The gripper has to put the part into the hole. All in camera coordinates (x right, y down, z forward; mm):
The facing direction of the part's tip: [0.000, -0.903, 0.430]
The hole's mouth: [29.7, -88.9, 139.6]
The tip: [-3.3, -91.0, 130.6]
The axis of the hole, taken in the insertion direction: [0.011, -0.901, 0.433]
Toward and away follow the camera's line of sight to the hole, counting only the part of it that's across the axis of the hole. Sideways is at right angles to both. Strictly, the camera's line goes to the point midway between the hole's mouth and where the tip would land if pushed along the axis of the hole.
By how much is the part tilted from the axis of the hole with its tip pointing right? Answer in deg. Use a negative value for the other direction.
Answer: -1

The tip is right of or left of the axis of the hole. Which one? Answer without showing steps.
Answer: left

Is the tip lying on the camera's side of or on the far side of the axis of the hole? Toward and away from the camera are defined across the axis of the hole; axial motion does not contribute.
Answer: camera's side

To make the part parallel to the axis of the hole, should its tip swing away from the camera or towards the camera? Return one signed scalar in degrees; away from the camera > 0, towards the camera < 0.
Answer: 0
